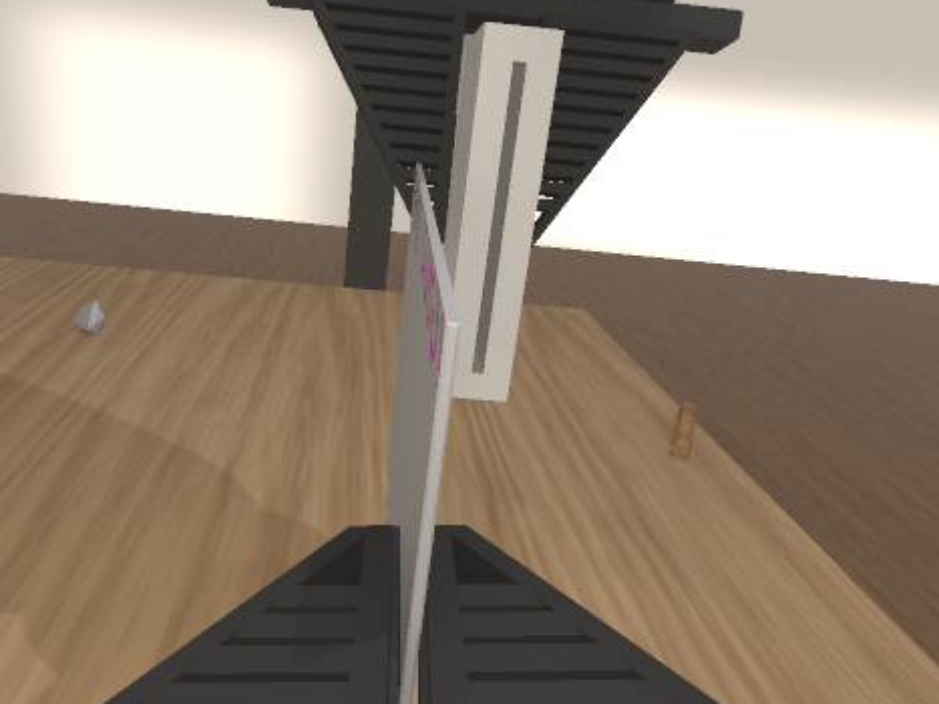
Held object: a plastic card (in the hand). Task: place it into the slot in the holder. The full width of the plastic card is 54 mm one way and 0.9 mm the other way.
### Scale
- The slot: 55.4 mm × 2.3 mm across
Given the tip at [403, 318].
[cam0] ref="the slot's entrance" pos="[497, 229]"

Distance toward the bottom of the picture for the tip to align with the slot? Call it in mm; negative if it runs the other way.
-15
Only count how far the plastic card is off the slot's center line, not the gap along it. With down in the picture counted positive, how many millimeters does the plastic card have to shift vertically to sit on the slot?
-15 mm
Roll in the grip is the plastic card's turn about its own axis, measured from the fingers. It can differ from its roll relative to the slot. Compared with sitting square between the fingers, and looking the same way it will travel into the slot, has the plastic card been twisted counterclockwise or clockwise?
clockwise
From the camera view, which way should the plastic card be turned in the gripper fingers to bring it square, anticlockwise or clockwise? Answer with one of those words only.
anticlockwise
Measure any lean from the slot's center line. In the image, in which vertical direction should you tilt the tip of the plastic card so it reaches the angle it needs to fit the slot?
Down
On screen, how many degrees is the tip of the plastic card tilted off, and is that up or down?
2°, up
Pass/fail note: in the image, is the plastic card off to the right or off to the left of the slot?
Off to the left
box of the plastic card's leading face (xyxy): [389, 171, 420, 443]
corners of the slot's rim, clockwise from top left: [513, 61], [526, 63], [483, 373], [471, 372]
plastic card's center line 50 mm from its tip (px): [405, 447]
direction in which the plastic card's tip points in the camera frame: [-0.01, -0.40, 0.92]
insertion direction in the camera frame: [-0.01, -0.36, 0.93]
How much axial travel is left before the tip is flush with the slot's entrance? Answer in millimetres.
Can't tell exactly when looking along the axis: roughly 2 to 16 mm. A look from the side would help.
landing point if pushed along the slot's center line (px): [403, 310]
